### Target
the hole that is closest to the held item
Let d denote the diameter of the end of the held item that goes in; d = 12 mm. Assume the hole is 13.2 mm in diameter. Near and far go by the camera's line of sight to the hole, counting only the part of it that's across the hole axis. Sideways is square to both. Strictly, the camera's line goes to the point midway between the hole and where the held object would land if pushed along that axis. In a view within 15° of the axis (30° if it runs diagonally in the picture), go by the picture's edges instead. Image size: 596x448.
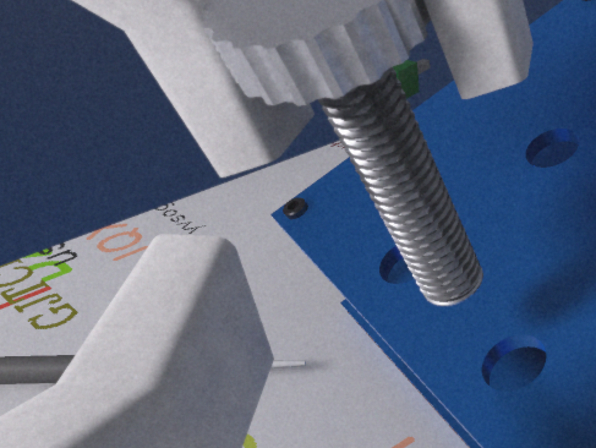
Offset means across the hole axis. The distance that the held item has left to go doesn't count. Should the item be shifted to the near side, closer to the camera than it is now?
Yes
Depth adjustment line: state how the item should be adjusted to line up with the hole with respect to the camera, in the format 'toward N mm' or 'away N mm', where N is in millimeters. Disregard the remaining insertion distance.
toward 8.0 mm
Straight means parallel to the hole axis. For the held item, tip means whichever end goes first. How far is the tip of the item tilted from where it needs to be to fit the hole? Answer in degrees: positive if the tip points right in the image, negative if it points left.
-4°
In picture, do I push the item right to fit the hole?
Yes
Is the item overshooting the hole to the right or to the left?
left
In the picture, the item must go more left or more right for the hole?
More right
